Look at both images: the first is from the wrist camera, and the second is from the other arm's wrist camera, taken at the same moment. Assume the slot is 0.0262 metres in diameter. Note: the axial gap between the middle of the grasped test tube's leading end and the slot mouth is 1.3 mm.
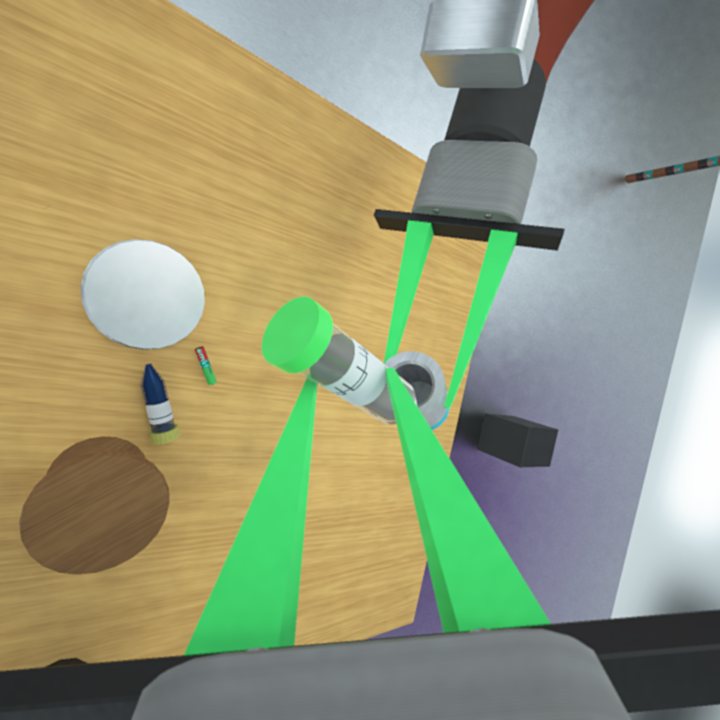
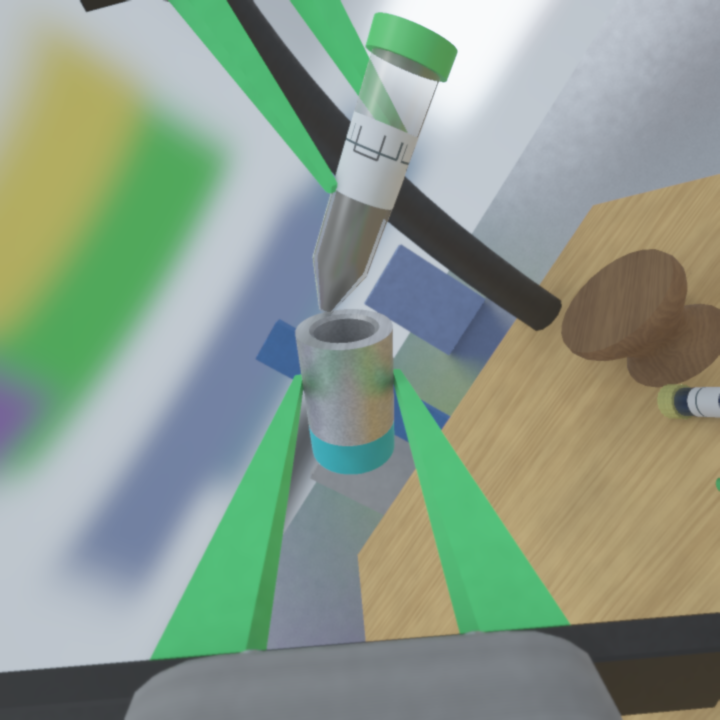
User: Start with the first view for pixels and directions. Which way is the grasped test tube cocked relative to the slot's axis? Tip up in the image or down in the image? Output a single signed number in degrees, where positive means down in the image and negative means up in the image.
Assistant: 10
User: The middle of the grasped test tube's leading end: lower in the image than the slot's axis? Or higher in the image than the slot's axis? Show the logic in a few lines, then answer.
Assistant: Tip at (413,415), slot at (409,384)
Gap along the axis ≈ 1.3 mm
Pushed straight in, it lands at (414,415)
Its miss has a component of 31.7 px down in the image
Scale that way ≈ 1.69 px/mm
Offset = 31.7 / 1.69 = 18.8 mm
So: lower
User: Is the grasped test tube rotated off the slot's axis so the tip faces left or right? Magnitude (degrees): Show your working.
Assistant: Tip at (413,415)
50 mm back along its center line: (365,382)
If it were straight, that would be at (399,397)
The difference has a component of 35.4 px left
At about 2.11 px/mm, that's 35.4 / 2.11 = 16.8 mm
Its tail end leans asin(16.8 / 50) = 20° that way, so its tip points right
So: 20 degrees right
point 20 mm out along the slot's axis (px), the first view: (404,375)
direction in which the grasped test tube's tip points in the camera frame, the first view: [0.56, 0.42, 0.71]
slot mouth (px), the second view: (344,327)
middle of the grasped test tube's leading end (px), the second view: (325,310)
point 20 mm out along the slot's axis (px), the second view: (340,280)
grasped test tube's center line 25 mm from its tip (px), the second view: (342,259)
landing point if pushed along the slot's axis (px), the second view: (326,313)
